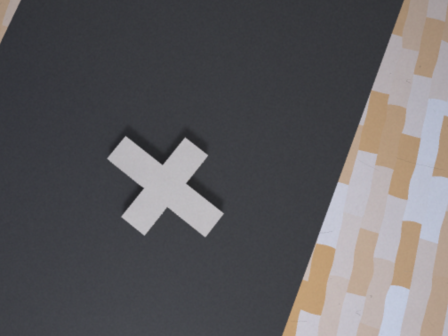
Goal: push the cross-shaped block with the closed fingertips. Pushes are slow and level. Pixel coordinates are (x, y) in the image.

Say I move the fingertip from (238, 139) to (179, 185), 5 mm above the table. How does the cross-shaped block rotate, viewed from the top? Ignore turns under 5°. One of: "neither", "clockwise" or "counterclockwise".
neither
